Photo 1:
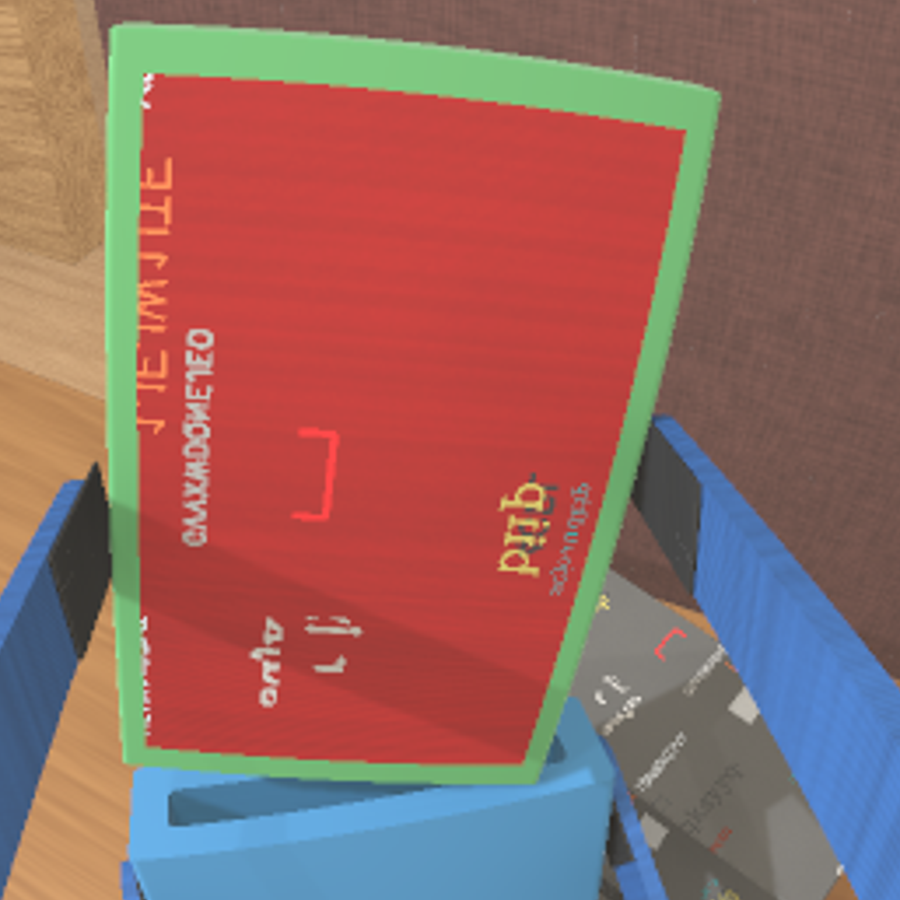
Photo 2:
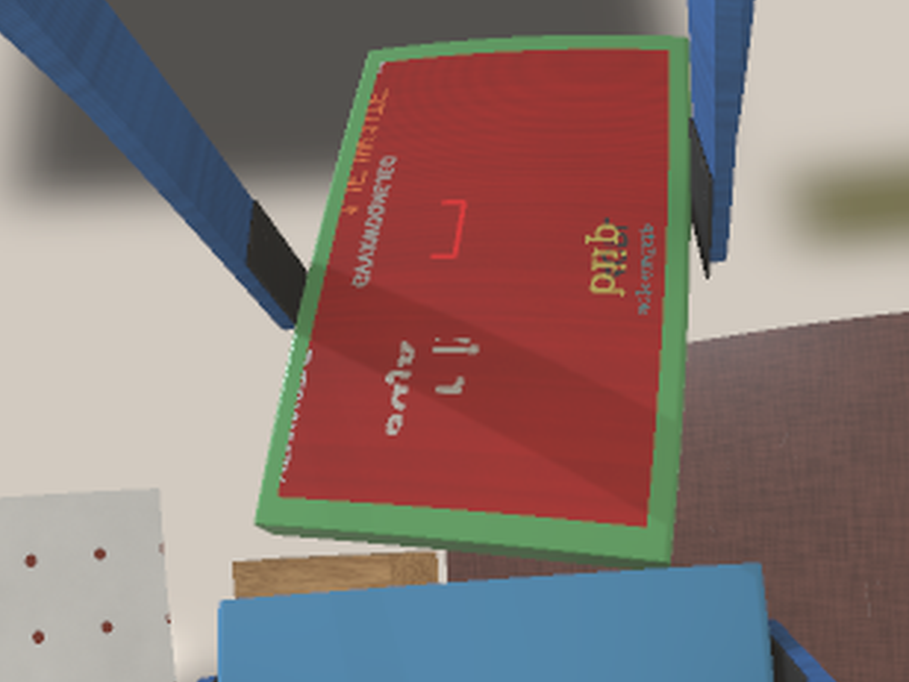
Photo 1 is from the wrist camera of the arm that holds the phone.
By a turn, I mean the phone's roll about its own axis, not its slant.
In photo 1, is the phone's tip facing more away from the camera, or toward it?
Away
